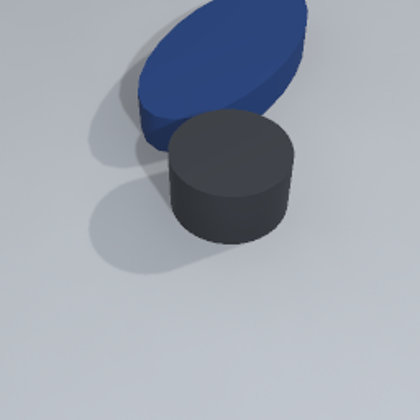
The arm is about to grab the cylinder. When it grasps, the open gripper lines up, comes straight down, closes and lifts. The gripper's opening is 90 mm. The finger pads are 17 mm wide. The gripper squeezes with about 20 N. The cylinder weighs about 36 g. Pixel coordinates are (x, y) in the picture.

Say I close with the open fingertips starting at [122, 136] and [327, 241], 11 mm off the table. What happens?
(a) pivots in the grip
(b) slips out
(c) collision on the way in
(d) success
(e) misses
d
